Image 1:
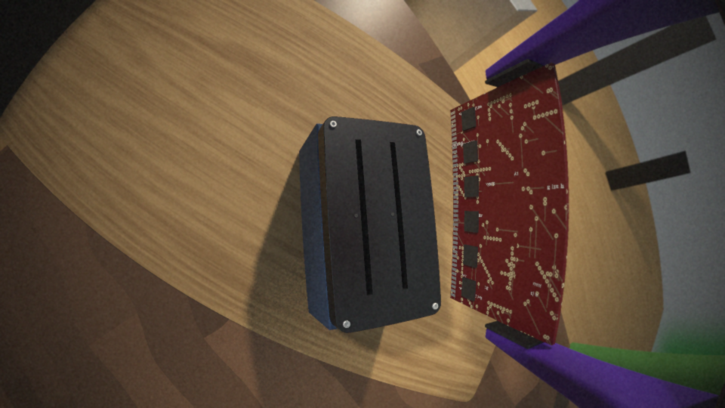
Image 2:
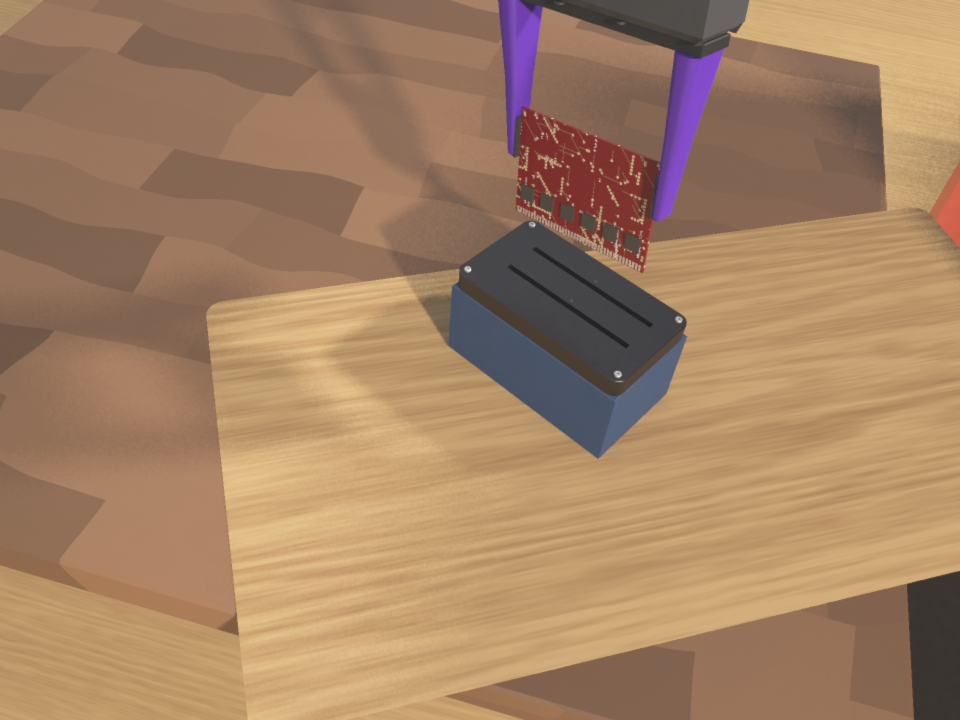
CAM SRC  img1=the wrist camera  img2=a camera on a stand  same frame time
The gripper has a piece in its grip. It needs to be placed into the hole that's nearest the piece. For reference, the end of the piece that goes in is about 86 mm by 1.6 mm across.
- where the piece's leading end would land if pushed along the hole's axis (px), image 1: [400, 216]
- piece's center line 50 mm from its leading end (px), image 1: [542, 203]
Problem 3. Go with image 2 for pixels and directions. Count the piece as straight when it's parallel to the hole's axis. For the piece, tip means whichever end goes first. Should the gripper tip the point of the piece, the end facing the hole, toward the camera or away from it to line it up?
Away from it
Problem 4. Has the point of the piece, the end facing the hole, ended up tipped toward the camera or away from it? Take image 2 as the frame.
Toward the camera
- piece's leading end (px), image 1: [454, 203]
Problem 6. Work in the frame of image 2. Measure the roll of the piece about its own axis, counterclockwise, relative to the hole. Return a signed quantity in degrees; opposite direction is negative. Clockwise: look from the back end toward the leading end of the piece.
-1
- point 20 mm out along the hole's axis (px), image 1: [418, 209]
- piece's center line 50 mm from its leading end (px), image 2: [587, 153]
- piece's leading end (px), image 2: [576, 240]
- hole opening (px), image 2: [566, 304]
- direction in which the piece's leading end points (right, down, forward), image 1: [-0.29, 0.00, 0.96]
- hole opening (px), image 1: [399, 214]
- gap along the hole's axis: 48.6 mm
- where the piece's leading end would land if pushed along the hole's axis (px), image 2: [563, 303]
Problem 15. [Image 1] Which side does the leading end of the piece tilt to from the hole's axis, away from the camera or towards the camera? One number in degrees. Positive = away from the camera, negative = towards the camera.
+8
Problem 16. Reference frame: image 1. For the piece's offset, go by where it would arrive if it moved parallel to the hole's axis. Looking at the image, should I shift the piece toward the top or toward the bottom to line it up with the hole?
Shift it toward the top of the image.
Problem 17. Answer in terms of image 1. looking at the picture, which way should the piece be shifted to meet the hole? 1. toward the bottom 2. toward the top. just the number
2
